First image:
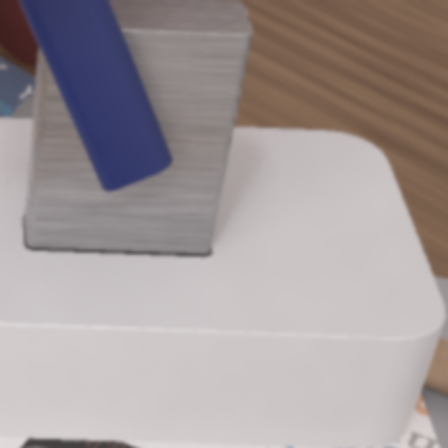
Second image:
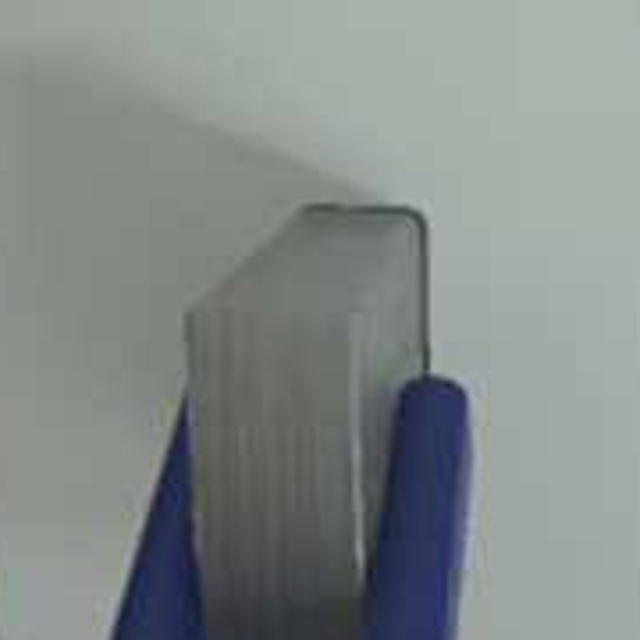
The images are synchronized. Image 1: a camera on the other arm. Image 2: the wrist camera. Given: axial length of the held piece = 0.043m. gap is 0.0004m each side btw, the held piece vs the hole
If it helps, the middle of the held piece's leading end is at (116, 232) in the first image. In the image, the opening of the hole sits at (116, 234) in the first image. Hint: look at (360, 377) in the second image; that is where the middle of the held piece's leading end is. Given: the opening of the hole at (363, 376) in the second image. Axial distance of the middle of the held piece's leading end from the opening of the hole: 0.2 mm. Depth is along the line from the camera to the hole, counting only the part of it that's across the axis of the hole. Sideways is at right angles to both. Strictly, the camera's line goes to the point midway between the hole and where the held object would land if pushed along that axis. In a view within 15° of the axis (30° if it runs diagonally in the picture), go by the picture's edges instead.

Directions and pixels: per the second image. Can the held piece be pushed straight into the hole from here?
Yes. It's lined up and straight, so guide it straight in.
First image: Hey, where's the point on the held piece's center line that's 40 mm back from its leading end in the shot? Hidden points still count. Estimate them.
(144, 28)
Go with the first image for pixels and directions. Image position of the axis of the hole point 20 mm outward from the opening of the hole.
(130, 137)
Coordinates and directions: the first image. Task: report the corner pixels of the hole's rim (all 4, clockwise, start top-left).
(21, 212), (205, 219), (214, 258), (24, 250)
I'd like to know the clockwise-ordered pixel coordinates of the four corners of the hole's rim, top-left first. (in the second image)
(293, 203), (427, 207), (433, 540), (303, 534)
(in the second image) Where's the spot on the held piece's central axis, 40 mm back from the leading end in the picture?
(282, 516)
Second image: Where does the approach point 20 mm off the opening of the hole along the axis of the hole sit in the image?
(329, 436)
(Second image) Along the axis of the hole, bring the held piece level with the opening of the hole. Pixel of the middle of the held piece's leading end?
(360, 377)
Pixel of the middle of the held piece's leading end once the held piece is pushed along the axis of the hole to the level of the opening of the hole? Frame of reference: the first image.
(116, 233)
